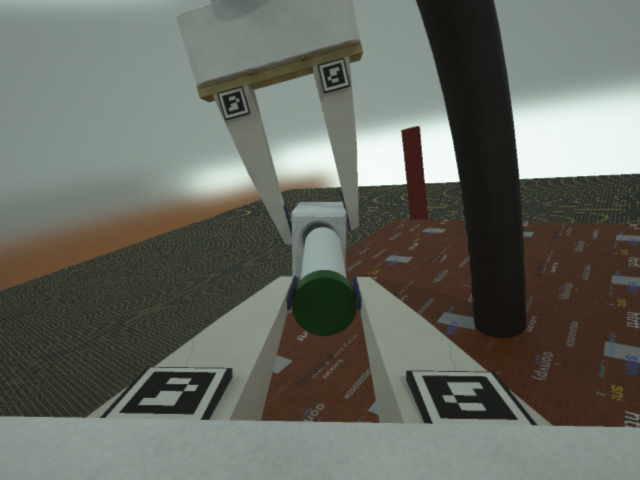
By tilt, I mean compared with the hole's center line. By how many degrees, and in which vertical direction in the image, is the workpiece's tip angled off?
4.9° up
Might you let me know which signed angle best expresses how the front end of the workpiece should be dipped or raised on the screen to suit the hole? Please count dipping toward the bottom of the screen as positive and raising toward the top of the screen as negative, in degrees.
+4.9°
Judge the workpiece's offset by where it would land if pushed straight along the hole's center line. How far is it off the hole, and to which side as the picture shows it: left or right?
2.5 mm to the right
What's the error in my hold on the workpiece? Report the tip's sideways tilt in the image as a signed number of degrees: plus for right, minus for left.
-1.7°
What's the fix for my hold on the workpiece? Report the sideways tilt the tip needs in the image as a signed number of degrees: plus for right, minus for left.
1.7°
